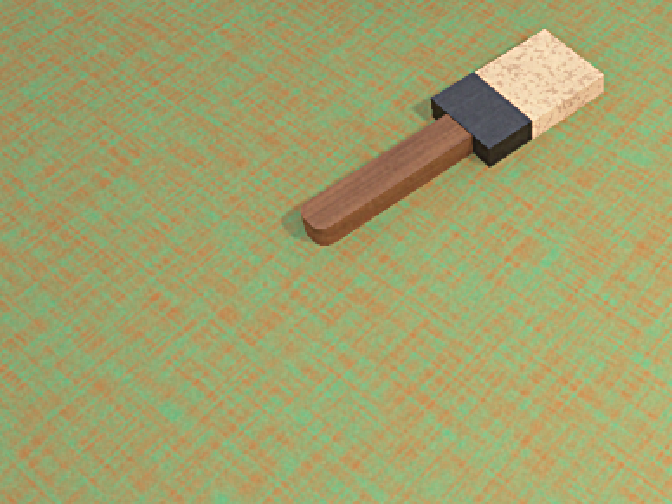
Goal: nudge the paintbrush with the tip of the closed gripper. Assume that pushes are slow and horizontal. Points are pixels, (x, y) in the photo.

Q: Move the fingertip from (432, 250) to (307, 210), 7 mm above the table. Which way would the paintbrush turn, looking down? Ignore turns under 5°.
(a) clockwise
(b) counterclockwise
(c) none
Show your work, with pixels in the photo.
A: In the photo, it goes mostly left.
The center of mass is at (469, 126).
The push's line passes below the center of mass.
Pushing left, below the center of mass, turns it clockwise.
Answer: a
